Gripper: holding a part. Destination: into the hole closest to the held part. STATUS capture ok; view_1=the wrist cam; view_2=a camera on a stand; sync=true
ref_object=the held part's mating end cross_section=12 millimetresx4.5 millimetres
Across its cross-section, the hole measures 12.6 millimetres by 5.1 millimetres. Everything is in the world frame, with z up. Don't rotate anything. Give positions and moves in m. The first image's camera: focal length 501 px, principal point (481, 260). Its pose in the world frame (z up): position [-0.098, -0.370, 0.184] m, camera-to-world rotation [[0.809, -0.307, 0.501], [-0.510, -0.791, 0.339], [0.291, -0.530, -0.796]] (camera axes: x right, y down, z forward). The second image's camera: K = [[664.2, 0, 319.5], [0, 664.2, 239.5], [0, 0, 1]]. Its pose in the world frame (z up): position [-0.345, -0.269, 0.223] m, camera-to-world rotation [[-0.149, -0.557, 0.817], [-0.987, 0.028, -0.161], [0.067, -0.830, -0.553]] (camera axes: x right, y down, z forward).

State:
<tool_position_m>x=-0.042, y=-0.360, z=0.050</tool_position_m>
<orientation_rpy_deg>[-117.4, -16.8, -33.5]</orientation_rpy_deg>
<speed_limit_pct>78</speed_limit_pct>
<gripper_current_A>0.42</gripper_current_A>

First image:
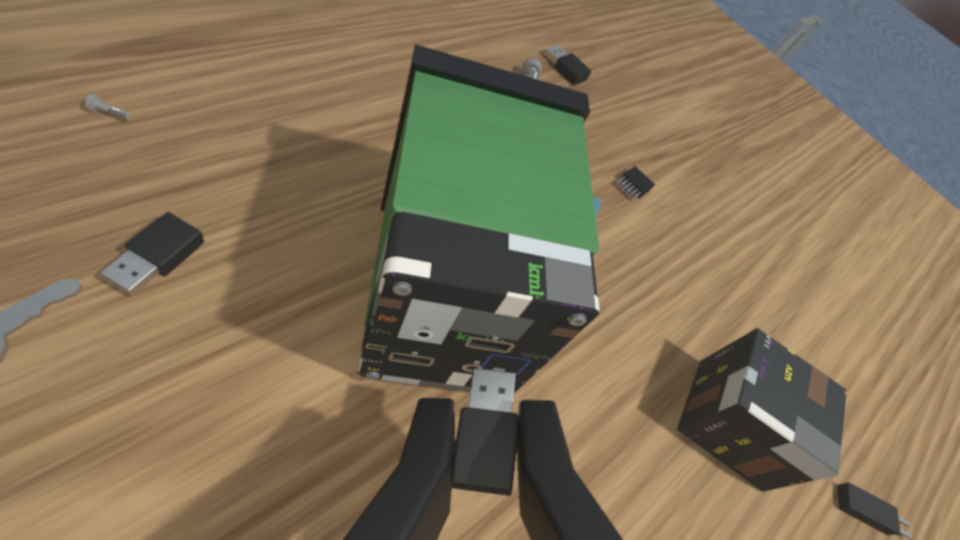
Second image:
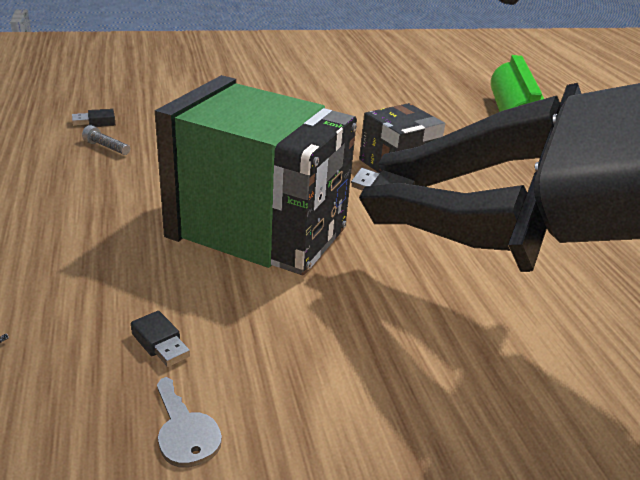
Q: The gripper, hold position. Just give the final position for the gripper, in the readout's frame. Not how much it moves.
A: x=-0.042, y=-0.360, z=0.050
